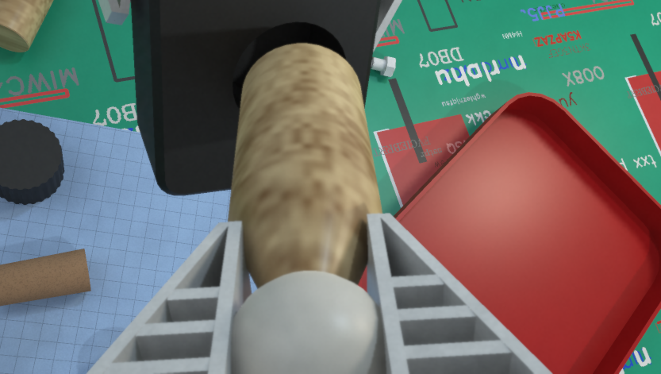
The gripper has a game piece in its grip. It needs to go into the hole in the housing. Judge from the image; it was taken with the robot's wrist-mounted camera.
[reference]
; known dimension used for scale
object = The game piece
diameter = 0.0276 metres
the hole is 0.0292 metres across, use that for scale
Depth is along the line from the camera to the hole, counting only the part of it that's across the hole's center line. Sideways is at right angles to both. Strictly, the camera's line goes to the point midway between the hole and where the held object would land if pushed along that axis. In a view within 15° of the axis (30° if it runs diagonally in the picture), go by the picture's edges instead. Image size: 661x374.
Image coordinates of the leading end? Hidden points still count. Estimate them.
(301, 97)
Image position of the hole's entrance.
(291, 79)
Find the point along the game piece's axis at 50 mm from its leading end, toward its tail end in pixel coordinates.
(306, 237)
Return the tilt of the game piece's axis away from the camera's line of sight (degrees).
29°
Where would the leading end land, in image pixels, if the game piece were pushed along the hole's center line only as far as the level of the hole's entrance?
(289, 80)
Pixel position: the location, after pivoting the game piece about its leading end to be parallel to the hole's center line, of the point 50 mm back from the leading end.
(396, 226)
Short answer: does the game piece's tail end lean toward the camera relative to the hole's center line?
Yes
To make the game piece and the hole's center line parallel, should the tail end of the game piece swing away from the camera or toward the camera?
Away
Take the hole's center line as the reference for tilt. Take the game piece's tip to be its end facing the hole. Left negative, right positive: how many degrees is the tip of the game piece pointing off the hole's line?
16°
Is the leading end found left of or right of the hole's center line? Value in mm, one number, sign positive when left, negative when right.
0.5
